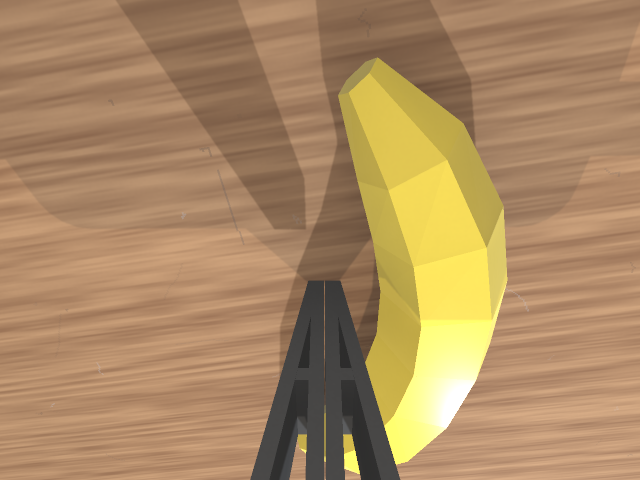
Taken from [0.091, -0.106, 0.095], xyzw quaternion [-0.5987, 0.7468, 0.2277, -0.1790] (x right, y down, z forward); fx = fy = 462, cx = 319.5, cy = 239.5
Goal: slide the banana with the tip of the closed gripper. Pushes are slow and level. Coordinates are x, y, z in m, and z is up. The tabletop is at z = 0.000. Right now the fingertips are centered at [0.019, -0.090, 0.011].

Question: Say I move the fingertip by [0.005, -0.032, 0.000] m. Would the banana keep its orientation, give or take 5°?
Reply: No.

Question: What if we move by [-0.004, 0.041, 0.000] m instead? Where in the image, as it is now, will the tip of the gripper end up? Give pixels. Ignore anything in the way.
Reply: [169, 339]

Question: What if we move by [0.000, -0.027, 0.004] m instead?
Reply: [443, 294]

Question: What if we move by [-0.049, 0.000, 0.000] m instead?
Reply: [360, 425]

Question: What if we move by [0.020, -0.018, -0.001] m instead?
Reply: [387, 212]
